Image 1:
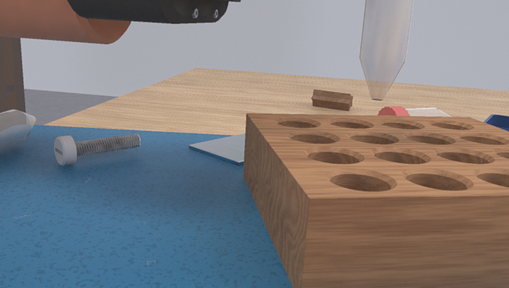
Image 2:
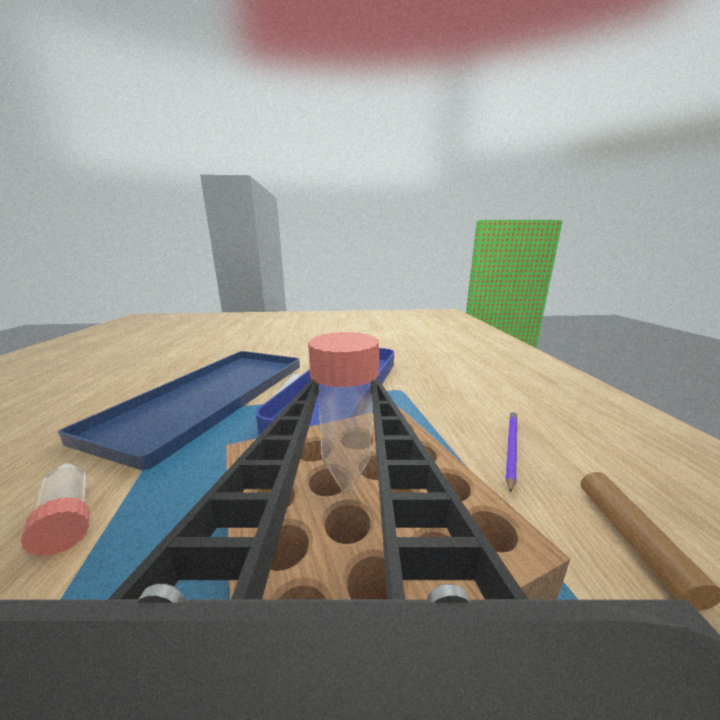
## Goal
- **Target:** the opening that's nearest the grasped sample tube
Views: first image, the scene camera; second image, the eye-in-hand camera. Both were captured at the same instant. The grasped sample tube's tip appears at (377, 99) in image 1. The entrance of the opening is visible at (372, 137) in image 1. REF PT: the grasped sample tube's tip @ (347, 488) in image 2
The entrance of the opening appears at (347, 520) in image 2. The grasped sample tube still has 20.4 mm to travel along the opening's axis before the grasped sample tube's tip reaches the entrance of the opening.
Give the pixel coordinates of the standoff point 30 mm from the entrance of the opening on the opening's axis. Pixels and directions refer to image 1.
(379, 81)
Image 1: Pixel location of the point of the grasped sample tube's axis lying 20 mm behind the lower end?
(381, 61)
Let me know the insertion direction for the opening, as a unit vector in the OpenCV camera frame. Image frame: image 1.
[-0.05, 0.96, 0.26]
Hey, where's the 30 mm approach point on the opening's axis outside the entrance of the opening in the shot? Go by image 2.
(346, 473)
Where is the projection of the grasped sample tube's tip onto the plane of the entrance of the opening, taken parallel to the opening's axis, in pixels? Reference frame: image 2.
(347, 520)
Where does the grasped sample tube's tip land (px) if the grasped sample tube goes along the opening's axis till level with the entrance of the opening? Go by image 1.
(372, 137)
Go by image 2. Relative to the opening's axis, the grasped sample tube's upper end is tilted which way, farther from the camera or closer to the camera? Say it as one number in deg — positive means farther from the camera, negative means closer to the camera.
0
